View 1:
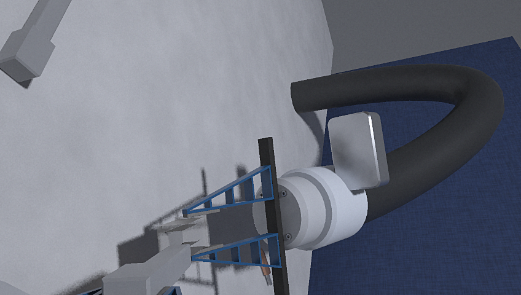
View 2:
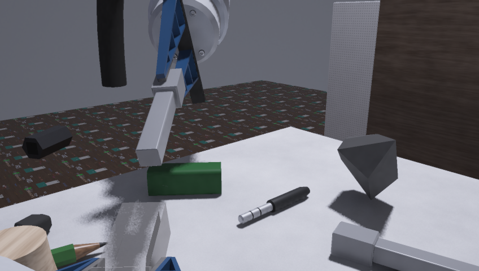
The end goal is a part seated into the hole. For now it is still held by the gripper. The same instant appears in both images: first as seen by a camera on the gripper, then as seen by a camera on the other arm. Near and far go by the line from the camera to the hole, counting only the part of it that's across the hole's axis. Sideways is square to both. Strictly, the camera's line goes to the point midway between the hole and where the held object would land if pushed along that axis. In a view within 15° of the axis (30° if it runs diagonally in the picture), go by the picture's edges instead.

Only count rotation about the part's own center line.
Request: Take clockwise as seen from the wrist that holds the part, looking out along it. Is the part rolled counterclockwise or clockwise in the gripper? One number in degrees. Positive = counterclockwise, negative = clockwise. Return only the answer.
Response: 4
